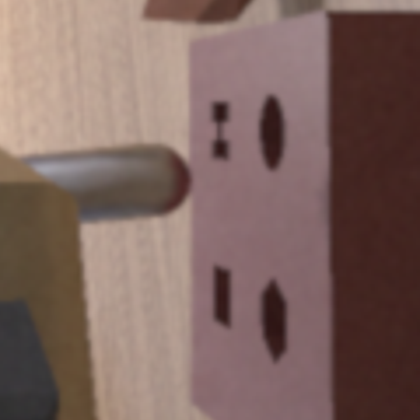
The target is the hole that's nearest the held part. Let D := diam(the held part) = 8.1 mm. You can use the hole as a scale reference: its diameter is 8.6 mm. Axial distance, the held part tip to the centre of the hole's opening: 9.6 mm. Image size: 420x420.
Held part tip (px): (189, 176)
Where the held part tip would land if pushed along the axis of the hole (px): (279, 177)
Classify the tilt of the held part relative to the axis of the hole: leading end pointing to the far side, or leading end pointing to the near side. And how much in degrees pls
Near side, 2°
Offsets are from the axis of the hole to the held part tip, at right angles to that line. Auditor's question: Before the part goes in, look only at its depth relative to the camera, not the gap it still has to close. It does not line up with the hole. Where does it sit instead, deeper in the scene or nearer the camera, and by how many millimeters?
Nearer the camera, 2 mm
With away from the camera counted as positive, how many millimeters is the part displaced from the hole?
-2 mm
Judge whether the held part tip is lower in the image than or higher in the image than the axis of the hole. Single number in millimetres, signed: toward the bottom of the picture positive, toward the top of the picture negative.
5
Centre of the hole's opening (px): (271, 132)
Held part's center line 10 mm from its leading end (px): (97, 185)
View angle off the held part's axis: 77°
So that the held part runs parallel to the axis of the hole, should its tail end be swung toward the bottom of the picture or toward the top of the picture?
Up
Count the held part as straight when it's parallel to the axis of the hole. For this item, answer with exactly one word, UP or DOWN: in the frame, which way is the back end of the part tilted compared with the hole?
DOWN
